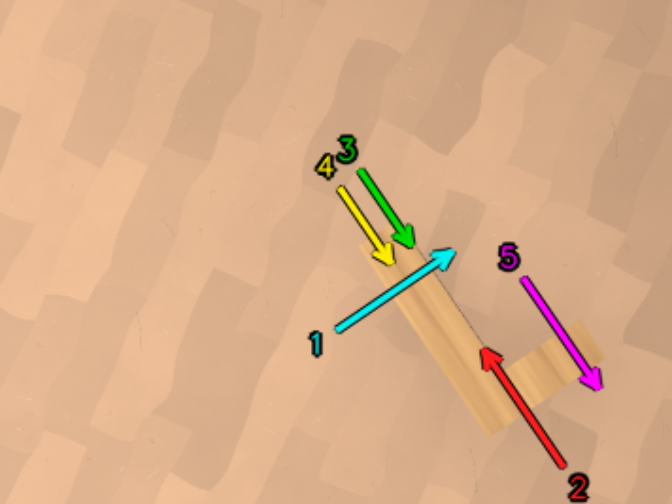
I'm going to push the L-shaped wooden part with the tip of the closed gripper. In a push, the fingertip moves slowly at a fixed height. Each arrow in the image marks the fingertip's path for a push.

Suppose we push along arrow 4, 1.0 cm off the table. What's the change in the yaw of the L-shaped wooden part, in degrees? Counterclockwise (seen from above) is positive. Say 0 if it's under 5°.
0
